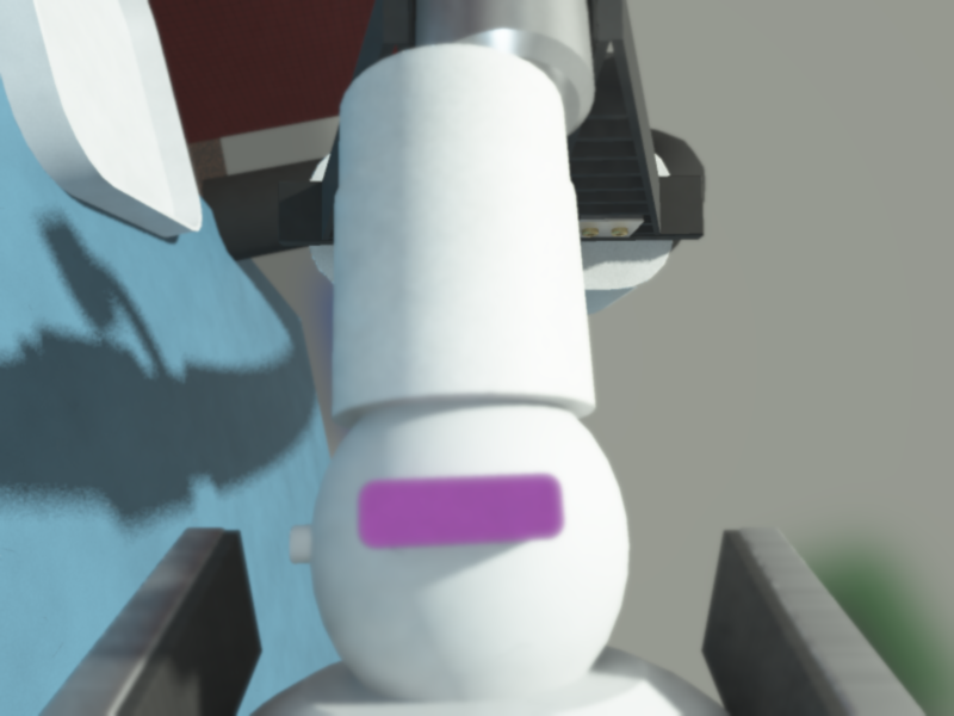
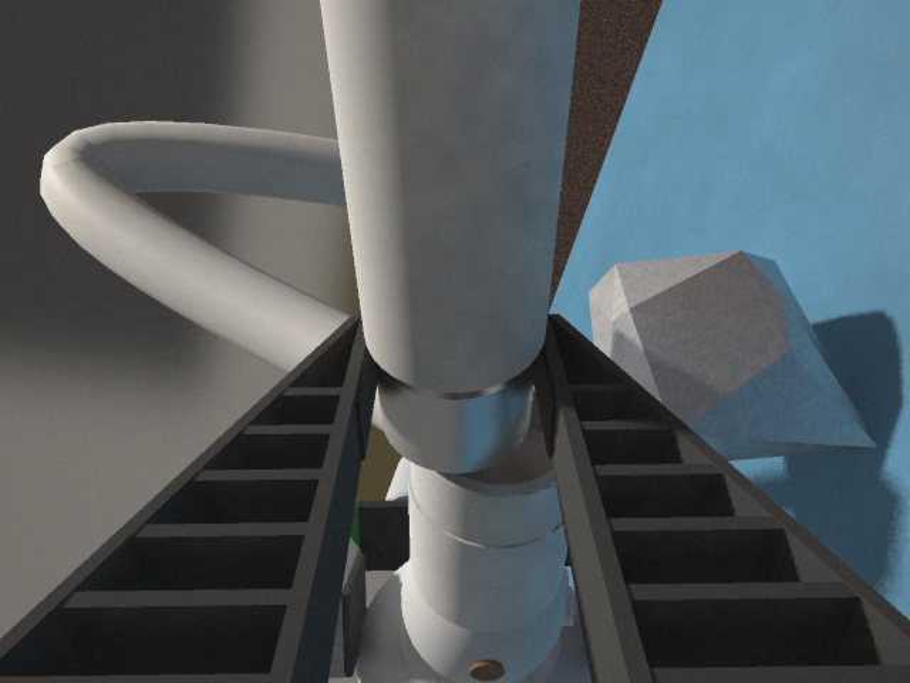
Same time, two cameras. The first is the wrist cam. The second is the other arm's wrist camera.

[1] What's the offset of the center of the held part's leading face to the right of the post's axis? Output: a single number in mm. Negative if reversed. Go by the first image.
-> -7.1

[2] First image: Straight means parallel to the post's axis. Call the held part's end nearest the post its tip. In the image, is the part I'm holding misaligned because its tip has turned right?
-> No

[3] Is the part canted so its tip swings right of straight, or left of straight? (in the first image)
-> Left

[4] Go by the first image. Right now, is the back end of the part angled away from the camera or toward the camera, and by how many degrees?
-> Away from the camera, 4 degrees

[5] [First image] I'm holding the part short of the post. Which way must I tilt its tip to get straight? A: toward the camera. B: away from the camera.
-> B

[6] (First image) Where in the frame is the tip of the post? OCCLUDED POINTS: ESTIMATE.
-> (504, 114)

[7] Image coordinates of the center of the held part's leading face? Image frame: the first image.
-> (452, 123)

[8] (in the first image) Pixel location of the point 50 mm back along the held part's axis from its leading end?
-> (468, 501)

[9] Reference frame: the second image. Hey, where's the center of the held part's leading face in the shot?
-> (498, 424)

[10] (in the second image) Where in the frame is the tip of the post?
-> (456, 419)

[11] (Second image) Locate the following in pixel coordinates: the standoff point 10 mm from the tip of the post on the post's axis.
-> (456, 456)

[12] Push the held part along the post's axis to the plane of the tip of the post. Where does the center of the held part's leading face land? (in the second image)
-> (498, 419)

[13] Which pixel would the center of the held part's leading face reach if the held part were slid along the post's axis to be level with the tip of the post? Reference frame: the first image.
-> (452, 115)

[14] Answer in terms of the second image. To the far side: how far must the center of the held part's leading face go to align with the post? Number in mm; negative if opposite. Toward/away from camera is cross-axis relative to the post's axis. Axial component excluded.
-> -0.3
